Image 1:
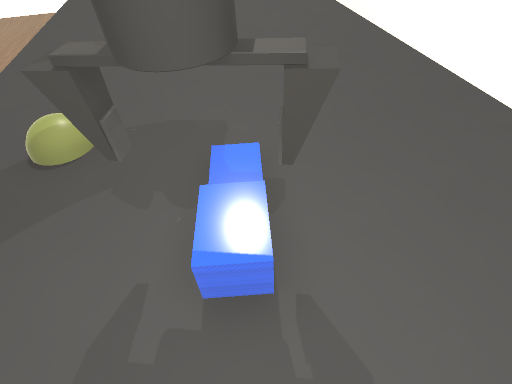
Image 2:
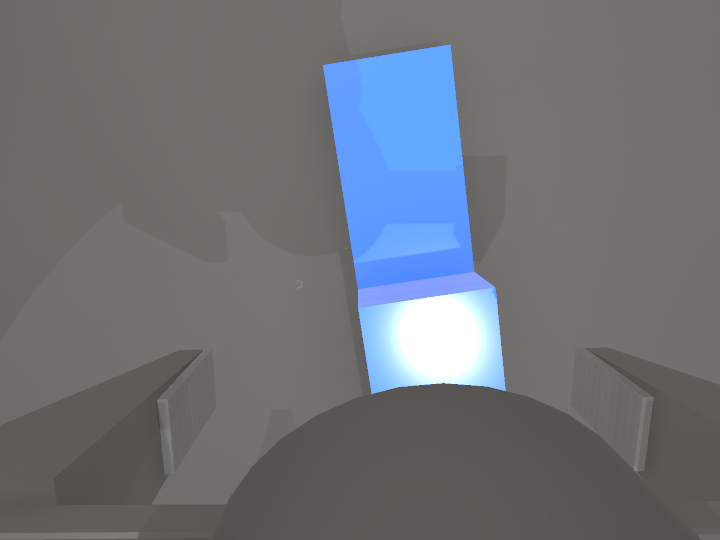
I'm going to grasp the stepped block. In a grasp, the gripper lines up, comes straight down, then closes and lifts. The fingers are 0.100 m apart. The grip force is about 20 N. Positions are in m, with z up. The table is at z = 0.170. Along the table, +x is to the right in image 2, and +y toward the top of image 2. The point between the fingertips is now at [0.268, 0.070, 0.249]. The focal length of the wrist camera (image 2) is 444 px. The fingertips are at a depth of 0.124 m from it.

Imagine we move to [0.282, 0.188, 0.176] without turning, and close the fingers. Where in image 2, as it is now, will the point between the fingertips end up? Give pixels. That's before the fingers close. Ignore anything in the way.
[420, 15]

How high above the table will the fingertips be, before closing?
0.006 m

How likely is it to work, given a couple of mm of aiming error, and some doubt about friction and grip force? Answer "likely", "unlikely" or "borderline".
unlikely

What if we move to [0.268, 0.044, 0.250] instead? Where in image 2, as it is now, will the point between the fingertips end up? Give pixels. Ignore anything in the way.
[393, 461]

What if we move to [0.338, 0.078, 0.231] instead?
[611, 327]

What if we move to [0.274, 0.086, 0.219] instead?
[403, 294]

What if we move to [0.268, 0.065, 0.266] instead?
[399, 427]

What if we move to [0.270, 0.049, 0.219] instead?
[391, 397]

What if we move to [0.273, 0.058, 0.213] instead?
[399, 364]

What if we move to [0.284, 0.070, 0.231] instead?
[440, 353]

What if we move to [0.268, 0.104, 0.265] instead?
[402, 266]
